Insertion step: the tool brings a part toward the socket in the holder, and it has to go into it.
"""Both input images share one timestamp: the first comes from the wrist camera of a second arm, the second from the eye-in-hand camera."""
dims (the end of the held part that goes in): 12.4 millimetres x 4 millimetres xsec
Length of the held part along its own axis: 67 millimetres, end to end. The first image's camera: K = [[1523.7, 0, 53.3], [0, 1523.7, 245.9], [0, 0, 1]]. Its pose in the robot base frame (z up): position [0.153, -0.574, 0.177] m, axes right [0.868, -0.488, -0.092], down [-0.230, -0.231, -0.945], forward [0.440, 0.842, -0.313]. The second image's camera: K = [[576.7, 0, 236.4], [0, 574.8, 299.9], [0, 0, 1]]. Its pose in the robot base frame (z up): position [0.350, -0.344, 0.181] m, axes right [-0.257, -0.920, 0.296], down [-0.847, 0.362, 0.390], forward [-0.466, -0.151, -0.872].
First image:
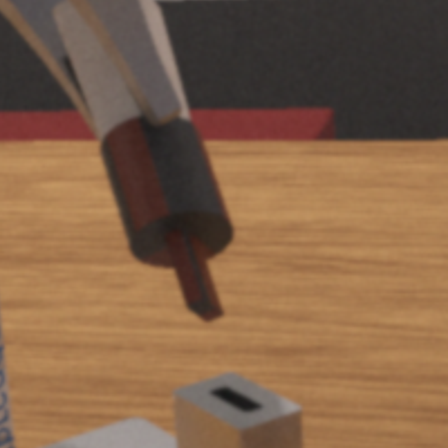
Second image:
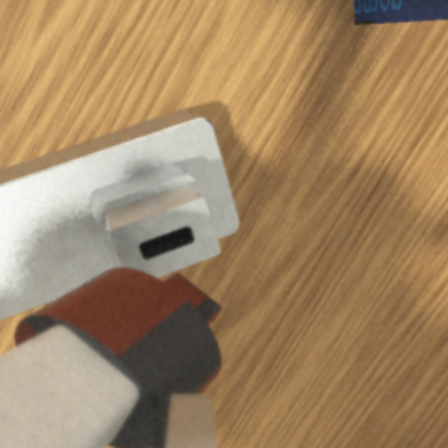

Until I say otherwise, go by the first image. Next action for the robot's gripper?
Tilt the part's rear end 14° right and 41° towards the camera, pivoting on its tip. Twist it 46° counterclockwise, as seen from its rear end. Shift the part 4.5 mm right and 3.6 mm away from the camera. Then guide it straight in.

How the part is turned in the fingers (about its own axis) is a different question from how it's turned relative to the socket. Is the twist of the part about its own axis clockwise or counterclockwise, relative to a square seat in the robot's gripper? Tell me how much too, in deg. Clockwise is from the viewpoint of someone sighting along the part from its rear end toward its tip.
30° clockwise

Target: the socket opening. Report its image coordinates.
(235, 399)

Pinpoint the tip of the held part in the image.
(206, 312)

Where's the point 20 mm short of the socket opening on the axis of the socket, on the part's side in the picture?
(229, 300)

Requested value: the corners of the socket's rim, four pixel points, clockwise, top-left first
(206, 391), (225, 385), (265, 406), (246, 413)

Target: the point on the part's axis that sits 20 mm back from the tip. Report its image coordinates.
(174, 216)

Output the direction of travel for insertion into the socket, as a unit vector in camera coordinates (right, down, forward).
[0.09, 0.95, 0.31]

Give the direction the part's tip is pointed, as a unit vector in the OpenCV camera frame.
[0.26, 0.88, -0.39]

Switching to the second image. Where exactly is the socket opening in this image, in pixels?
(167, 242)

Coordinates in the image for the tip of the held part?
(196, 295)

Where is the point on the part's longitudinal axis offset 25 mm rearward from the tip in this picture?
(124, 352)

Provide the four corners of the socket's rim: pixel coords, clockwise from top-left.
(137, 243), (190, 224), (195, 241), (143, 261)

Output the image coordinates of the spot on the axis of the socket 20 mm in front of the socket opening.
(186, 273)

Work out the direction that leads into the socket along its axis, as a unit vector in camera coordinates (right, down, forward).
[-0.30, -0.39, 0.87]

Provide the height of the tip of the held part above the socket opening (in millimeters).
19.4

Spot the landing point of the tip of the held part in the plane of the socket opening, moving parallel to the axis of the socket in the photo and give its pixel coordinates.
(176, 263)

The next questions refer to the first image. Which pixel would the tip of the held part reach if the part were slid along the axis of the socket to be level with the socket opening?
(212, 408)
